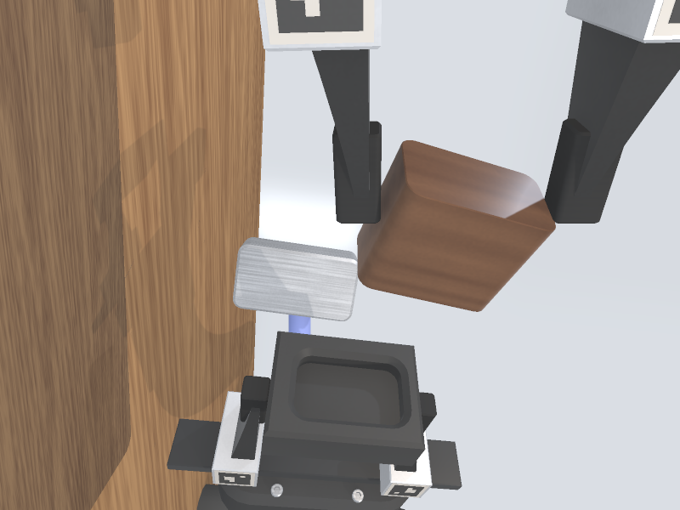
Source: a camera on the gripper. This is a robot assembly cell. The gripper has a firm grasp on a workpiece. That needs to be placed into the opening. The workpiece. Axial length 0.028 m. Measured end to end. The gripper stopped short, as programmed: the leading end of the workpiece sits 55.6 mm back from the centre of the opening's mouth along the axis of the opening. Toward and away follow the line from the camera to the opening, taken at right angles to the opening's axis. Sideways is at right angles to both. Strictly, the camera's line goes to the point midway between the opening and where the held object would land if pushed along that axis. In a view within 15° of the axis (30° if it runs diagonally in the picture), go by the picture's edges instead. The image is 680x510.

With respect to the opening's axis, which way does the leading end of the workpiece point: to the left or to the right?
Left

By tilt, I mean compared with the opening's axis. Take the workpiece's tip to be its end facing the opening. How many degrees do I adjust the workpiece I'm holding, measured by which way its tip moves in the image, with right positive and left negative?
8°

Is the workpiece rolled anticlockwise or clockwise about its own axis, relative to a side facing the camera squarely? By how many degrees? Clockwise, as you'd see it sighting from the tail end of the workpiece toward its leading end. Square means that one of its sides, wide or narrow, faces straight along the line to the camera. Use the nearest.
Anticlockwise, 29°

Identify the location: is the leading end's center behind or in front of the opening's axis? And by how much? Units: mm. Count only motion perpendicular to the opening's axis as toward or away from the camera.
Behind, 5.3 mm

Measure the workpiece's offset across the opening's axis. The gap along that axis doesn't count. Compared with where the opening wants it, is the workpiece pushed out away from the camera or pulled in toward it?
Pushed out

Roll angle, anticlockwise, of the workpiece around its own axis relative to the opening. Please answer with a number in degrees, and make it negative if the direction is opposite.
0

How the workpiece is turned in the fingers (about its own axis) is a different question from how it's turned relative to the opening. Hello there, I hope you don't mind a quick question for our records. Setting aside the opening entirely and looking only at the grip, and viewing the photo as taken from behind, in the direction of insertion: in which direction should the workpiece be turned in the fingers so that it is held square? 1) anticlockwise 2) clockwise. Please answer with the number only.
2

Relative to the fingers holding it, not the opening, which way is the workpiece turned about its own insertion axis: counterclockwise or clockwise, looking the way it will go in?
Counterclockwise

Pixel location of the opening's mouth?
(350, 386)

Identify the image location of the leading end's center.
(419, 270)

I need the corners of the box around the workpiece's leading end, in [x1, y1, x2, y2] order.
[356, 228, 486, 314]

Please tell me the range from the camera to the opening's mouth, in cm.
15.5 cm

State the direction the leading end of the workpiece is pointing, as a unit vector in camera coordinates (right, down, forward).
[-0.31, 0.66, 0.69]

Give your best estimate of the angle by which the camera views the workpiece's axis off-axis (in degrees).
49°

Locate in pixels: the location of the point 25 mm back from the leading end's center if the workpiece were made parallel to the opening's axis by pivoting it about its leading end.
(454, 191)

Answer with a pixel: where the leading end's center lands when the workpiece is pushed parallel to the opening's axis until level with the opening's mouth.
(372, 379)
